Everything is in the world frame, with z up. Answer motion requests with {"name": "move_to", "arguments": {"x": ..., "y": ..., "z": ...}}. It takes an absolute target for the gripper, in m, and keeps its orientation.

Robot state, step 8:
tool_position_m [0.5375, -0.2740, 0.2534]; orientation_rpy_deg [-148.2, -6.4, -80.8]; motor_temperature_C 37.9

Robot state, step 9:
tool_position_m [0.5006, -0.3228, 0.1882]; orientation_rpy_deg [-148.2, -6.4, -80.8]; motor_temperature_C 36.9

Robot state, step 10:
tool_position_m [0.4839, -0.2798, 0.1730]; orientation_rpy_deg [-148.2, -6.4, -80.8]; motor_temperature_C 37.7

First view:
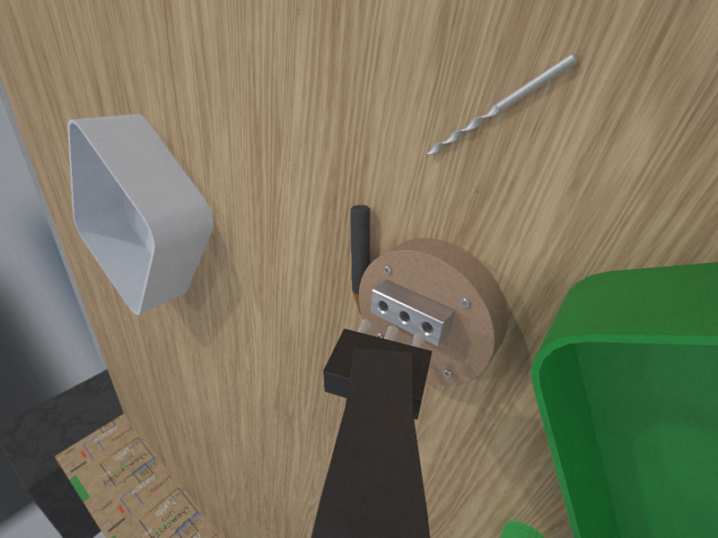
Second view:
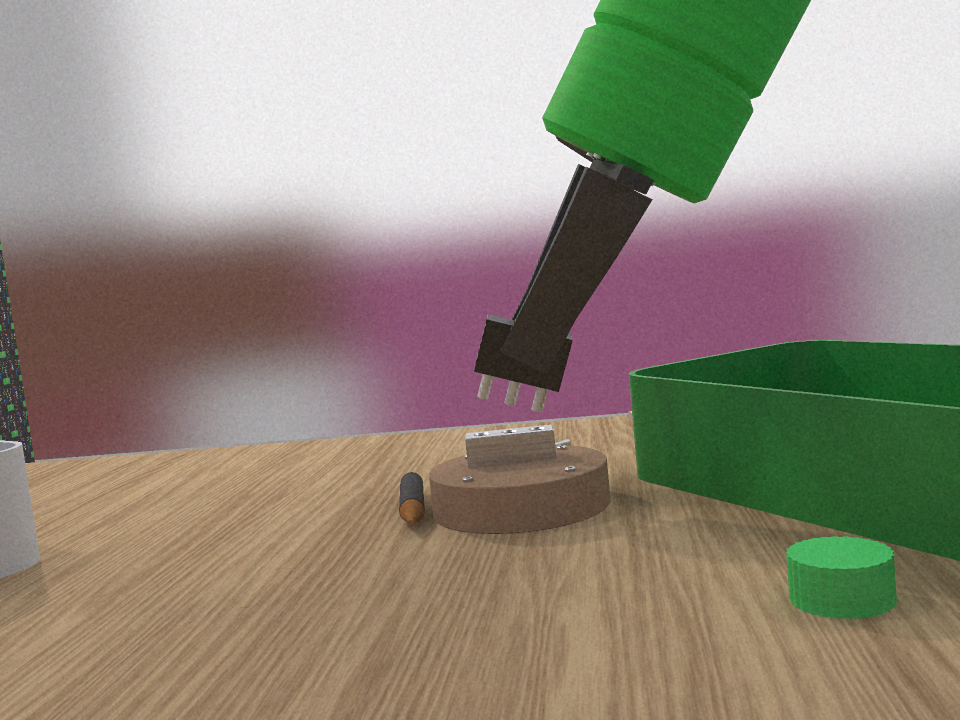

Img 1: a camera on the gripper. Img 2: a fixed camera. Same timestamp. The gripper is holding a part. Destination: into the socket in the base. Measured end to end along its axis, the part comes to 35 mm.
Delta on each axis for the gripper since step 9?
[-0.0167, 0.0430, -0.0152]

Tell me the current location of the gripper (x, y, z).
[0.4839, -0.2798, 0.1730]
